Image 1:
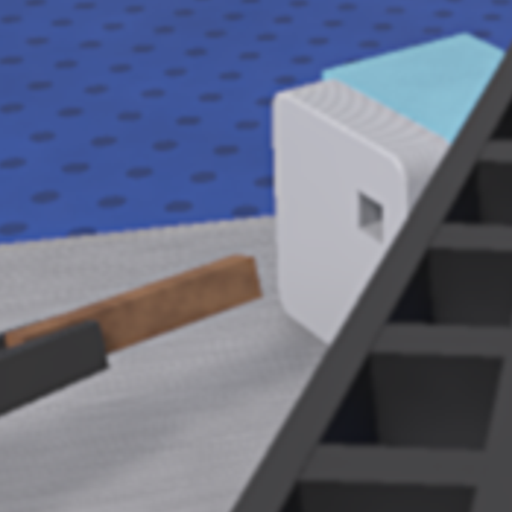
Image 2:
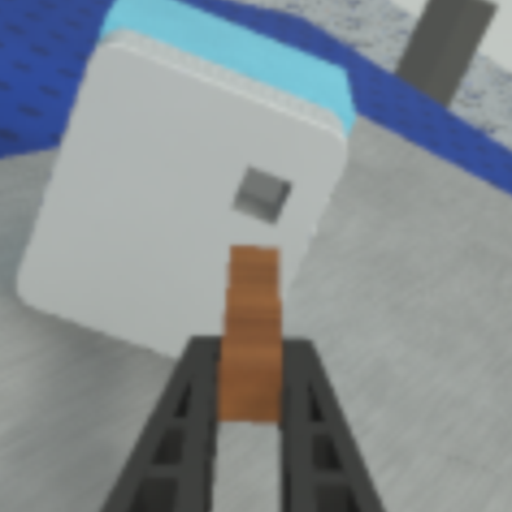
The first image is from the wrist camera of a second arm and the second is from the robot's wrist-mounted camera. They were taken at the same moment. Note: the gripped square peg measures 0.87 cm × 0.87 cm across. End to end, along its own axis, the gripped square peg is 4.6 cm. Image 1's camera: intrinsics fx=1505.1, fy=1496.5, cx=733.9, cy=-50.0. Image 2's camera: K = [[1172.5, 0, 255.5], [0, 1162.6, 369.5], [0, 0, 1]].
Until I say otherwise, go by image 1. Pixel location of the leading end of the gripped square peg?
[248, 275]
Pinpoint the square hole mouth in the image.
[370, 217]
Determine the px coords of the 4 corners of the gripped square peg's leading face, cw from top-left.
[234, 254], [254, 256], [263, 297], [243, 294]
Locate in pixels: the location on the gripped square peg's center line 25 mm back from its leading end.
[130, 318]
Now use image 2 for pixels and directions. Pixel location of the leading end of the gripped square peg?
[254, 269]
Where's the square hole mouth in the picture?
[261, 196]
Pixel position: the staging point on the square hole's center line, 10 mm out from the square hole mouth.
[261, 213]
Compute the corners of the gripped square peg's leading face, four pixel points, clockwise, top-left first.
[230, 245], [280, 247], [278, 292], [229, 290]
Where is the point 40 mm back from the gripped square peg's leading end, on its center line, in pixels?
[250, 375]
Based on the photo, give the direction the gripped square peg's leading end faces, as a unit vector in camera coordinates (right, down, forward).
[0.01, -0.47, 0.88]
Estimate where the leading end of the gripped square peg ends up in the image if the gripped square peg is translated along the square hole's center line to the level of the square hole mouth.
[256, 211]
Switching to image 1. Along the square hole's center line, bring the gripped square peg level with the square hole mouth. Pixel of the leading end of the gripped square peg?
[371, 231]
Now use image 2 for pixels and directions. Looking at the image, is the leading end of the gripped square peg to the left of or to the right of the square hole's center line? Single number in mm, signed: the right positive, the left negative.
-0.9
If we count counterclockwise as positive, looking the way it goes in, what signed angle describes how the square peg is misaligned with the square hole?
20.0°
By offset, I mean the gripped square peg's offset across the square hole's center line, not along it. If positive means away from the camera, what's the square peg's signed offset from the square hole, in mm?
+3.2 mm
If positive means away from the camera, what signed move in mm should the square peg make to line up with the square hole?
-3.2 mm
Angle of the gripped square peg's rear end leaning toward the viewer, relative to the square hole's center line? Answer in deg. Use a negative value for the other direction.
0.0
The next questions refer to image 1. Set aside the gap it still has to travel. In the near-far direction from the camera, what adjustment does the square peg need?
Move it nearer the camera.
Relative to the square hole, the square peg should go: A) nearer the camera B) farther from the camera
A
